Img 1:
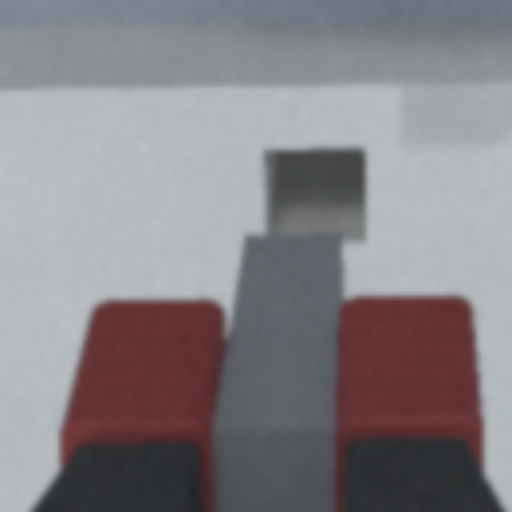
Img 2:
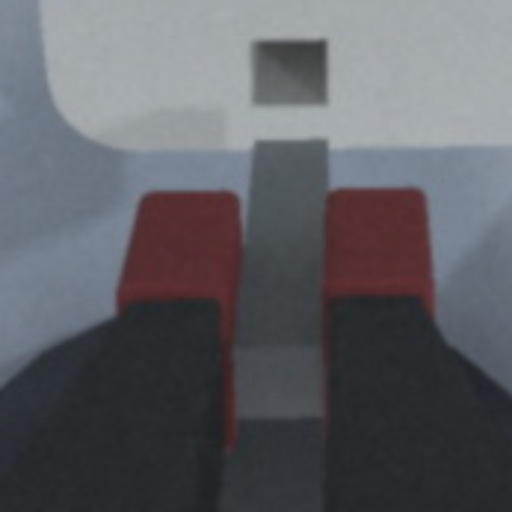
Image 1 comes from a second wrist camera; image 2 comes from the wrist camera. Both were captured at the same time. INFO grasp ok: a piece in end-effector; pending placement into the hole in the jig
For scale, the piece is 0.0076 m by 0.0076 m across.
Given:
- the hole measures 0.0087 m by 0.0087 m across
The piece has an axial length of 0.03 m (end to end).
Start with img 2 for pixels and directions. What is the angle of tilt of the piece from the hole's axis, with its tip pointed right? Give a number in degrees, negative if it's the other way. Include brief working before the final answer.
Tip at [292, 170]
30 mm back along its center line: [279, 379]
If it were straight, that would be at [279, 379]
The difference has a component of 0.0 px left
At about 11.78 px/mm, that's 0.0 / 11.78 = 0.0 mm
Its back end leans asin(0.0 / 30) = 0° that way
=> 0
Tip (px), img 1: [294, 279]
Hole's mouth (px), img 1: [315, 196]
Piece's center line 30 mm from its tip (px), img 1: [275, 481]
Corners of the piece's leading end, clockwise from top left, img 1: [244, 234], [343, 232], [344, 323], [247, 325]
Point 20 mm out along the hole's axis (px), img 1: [307, 296]
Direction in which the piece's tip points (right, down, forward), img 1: [-0.03, -0.21, 0.98]
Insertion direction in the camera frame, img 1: [-0.03, -0.21, 0.98]
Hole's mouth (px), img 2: [288, 74]
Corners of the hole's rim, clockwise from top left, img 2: [249, 41], [326, 40], [327, 106], [252, 107]
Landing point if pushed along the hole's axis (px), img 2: [298, 77]
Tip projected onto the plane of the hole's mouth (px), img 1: [303, 191]
